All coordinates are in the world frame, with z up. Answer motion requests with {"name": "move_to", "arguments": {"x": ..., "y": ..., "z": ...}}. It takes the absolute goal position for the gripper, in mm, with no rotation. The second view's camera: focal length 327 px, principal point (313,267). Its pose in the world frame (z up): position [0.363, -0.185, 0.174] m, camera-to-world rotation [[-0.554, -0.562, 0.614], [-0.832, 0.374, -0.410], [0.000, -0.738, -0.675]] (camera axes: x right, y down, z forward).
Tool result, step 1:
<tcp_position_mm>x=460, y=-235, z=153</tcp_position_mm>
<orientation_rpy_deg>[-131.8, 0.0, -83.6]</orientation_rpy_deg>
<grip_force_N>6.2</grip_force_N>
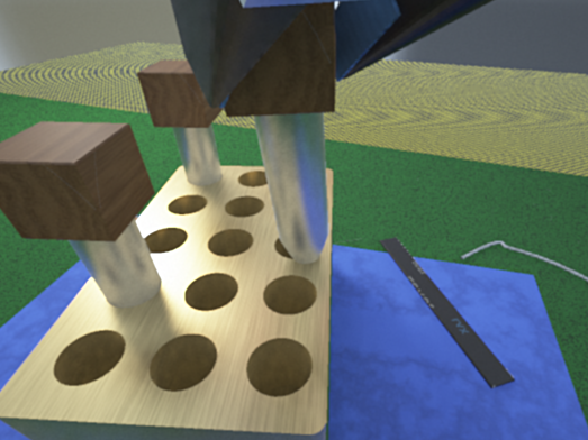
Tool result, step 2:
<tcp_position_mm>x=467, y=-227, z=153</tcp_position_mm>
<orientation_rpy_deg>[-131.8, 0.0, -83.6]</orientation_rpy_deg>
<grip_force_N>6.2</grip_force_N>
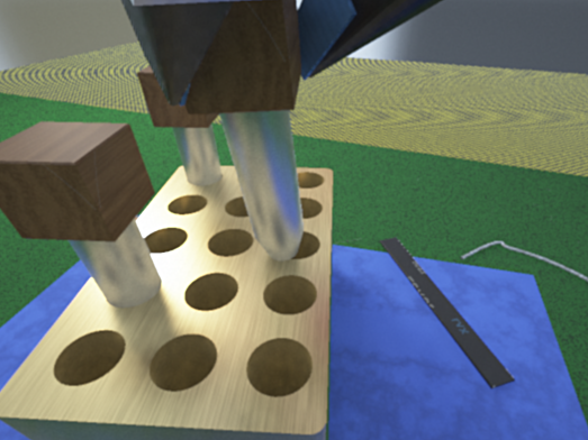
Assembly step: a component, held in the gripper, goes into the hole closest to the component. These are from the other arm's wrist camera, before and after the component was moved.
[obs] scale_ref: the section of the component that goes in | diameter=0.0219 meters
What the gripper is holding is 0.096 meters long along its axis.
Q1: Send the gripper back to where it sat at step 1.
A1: {"name": "move_to", "arguments": {"x": 460, "y": -235, "z": 153}}
